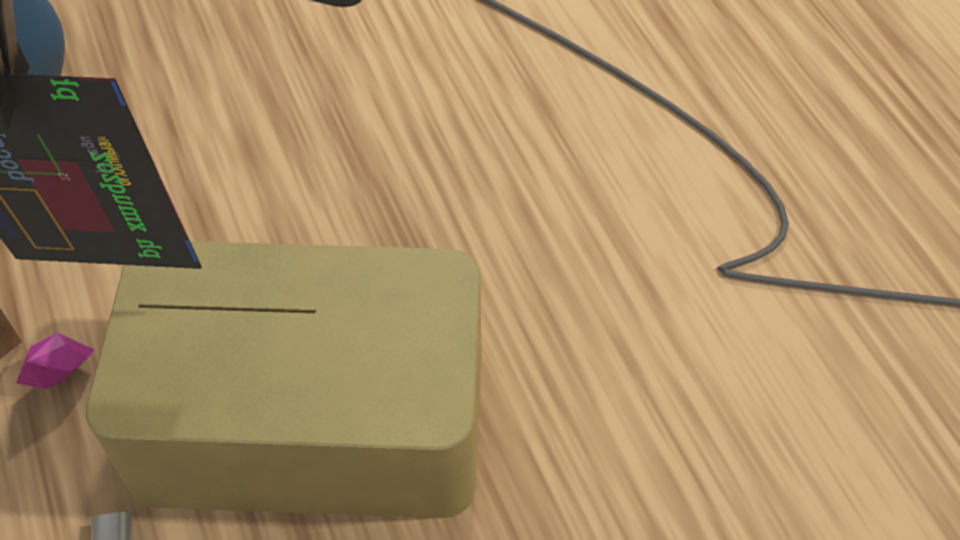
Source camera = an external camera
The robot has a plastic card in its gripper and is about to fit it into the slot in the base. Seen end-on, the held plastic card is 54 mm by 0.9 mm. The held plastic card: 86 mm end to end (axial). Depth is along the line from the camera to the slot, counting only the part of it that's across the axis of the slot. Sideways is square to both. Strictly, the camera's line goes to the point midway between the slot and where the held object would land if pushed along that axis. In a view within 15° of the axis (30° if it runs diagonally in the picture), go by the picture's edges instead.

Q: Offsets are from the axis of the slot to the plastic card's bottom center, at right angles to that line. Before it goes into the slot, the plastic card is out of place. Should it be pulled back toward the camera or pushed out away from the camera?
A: Pulled back
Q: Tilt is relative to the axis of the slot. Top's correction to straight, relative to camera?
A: 5° away from the camera.
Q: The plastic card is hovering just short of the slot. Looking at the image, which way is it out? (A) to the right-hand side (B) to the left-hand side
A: B
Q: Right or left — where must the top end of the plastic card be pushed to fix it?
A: It must be pushed to the right.
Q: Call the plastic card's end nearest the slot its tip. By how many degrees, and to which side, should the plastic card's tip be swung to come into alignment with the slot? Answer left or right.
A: 3 degrees, left
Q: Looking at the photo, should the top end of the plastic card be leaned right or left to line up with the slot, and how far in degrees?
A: Right, 3°
